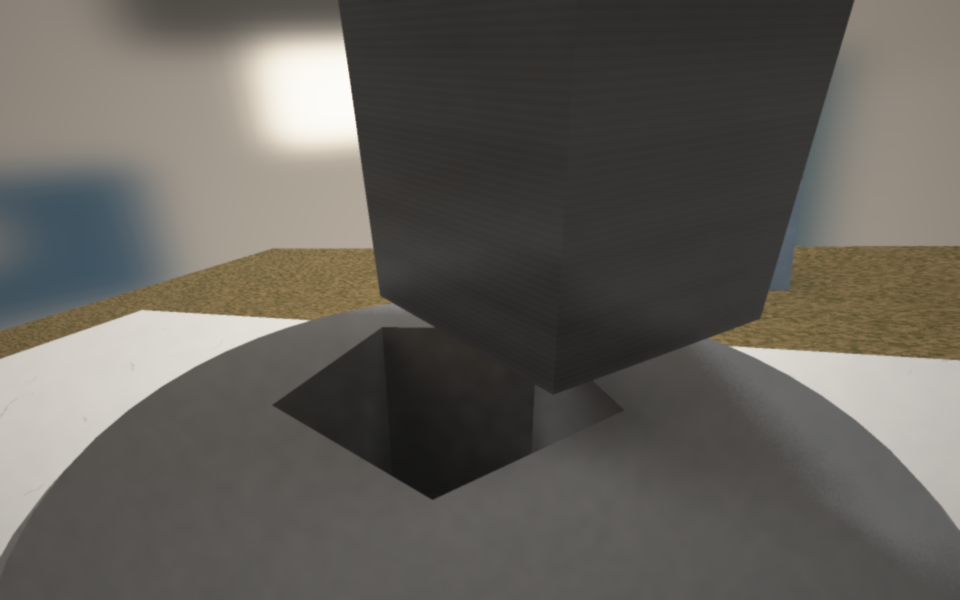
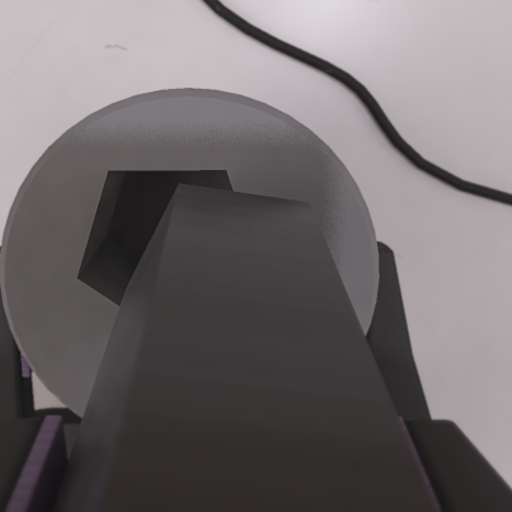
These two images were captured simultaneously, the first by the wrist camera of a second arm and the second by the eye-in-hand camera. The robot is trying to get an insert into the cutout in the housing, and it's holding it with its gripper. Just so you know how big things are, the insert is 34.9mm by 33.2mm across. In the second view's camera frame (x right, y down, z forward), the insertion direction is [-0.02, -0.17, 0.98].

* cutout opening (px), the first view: (451, 379)
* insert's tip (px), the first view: (559, 279)
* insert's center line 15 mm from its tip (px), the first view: (569, 127)
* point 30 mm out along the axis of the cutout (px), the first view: (446, 92)
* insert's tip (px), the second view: (230, 272)
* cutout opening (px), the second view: (168, 248)
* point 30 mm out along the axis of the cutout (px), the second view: (152, 312)
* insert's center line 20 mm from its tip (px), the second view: (232, 345)
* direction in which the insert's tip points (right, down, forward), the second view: [0.00, -0.33, 0.94]
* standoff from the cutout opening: 12.2 mm
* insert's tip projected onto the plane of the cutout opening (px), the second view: (228, 251)
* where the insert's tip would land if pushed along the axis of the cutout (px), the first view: (553, 384)

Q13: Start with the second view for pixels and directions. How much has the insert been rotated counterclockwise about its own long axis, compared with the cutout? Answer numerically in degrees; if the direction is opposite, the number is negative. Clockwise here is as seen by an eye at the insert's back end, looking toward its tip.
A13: -9

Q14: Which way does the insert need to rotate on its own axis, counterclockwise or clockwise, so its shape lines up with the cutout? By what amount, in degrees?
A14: counterclockwise, 9 deg

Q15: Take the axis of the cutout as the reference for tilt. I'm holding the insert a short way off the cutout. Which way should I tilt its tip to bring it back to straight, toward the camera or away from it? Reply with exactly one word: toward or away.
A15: away

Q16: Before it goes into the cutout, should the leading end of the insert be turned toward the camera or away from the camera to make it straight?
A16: away

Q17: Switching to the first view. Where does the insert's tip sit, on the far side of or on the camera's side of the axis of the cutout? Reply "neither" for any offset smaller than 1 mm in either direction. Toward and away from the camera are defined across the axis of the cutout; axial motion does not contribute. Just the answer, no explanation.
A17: neither

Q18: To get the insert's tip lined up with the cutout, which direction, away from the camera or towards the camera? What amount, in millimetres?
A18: away, 0.3 mm
